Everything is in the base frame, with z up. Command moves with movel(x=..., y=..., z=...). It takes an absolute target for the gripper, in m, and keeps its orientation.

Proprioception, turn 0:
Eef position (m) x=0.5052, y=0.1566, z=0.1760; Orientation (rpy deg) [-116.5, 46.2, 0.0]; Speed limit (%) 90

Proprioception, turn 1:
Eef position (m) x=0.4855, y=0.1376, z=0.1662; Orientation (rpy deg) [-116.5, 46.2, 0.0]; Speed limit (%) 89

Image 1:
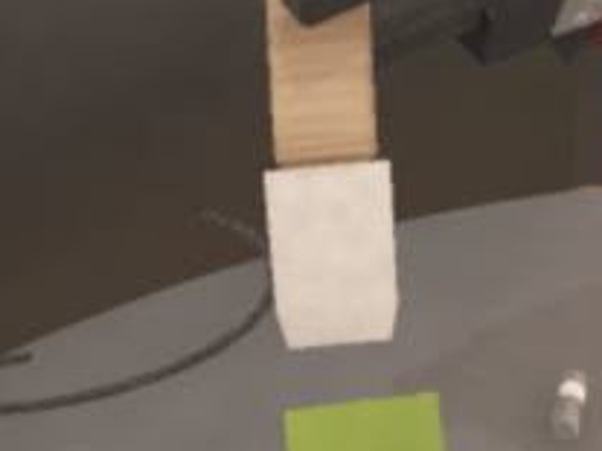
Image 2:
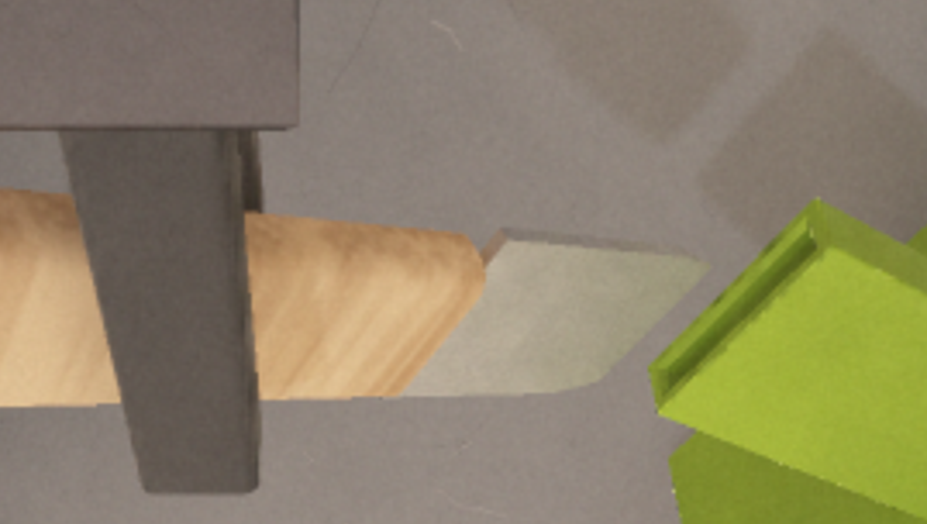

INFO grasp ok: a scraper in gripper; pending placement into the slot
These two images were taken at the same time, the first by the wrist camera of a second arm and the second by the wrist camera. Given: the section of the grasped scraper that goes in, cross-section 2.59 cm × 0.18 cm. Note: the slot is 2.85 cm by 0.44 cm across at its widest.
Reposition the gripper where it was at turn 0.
movel(x=0.5052, y=0.1566, z=0.1760)
